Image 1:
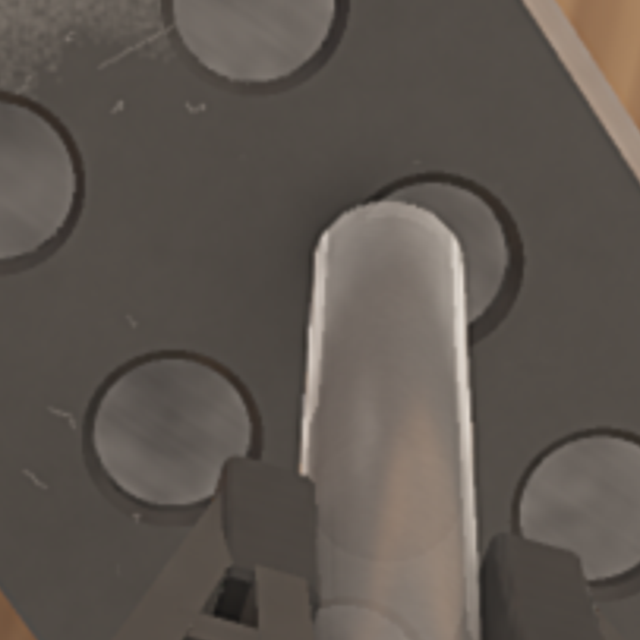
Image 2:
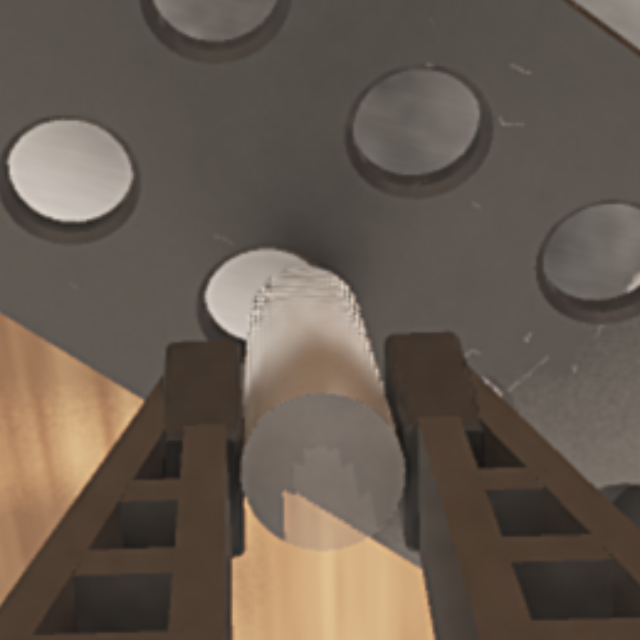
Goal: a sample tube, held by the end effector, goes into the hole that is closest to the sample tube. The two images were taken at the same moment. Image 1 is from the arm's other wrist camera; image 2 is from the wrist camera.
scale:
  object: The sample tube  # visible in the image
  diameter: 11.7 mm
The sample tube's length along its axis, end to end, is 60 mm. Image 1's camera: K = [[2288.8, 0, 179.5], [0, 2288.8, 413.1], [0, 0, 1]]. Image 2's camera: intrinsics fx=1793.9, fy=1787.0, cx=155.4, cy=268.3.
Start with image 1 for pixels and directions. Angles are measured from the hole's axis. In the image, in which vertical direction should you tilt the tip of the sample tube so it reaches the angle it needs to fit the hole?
Down
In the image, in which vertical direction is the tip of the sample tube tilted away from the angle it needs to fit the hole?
Up
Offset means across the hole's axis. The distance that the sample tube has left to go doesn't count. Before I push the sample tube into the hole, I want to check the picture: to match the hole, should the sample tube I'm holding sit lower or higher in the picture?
lower
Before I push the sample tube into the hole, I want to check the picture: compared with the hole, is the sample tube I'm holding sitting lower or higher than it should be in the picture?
higher
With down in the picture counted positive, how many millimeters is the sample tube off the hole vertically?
-0.7 mm
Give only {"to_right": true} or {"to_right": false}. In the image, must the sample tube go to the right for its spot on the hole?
{"to_right": true}
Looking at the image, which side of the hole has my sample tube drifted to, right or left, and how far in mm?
Left, 3.9 mm
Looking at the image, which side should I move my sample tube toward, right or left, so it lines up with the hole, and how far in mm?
Right, 3.9 mm
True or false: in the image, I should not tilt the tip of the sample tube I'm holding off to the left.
False
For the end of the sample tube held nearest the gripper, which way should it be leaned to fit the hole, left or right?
right
